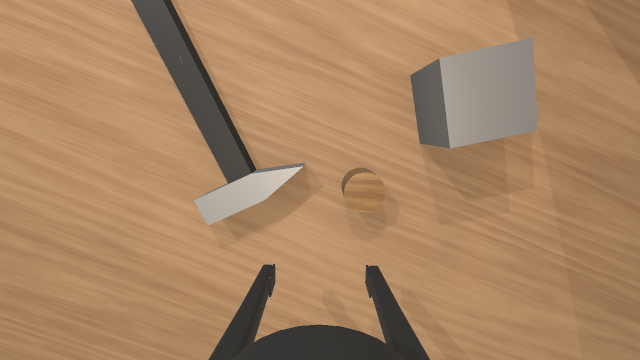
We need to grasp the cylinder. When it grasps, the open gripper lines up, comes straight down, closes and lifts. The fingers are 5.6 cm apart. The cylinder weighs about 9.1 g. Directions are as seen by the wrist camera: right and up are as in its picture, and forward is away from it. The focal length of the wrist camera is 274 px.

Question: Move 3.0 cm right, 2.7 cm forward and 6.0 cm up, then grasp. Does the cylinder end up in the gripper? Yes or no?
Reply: Yes
